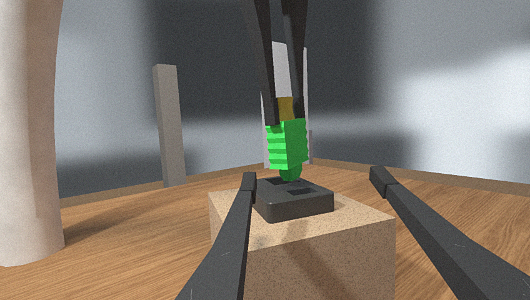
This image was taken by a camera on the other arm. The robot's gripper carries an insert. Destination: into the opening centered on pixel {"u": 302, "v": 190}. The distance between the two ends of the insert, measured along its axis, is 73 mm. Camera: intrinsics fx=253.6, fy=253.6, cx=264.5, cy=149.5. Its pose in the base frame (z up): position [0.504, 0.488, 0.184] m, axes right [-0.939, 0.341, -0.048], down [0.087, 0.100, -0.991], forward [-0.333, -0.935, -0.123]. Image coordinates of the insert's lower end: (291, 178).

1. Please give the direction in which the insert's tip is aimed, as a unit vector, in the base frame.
[-0.06, 0.00, -1.00]
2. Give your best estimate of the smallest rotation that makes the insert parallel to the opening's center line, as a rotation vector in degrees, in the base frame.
[0, -3, 0]
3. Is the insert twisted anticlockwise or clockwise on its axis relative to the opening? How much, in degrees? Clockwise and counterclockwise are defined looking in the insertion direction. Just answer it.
anticlockwise, 35°
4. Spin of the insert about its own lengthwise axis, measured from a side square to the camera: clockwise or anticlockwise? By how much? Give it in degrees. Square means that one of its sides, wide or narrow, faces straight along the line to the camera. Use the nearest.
clockwise, 30°
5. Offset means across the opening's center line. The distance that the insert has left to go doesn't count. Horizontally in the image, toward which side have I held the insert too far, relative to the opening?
The left.
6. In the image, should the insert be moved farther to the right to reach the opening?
Yes
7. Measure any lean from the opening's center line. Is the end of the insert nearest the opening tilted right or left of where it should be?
right
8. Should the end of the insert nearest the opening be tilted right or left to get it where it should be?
left
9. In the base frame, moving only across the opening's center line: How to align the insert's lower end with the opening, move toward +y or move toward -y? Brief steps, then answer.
Move to the right ≈ 8.7 mm, along [-0.89, 0.45, 0.00]
Move away from the viewer ≈ -16.2 mm, along [-0.45, -0.89, 0.00]
y: 8.7 × 0.45 + -16.2 × -0.89 = 18.3 mm
Answer: +y
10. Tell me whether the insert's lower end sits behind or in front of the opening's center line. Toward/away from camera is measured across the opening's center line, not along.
behind
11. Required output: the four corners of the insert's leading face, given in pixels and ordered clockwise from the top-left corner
(283, 180), (291, 176), (299, 176), (292, 181)
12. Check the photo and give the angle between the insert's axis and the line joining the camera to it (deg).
75°
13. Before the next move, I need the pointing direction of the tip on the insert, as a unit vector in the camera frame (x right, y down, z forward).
[0.10, 0.98, 0.14]
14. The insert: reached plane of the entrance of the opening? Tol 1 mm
no
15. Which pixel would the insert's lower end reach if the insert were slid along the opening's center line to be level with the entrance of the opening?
(292, 185)
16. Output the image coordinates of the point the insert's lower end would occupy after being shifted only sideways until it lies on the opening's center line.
(302, 183)
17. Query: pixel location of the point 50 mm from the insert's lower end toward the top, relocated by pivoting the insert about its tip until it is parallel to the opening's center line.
(289, 123)
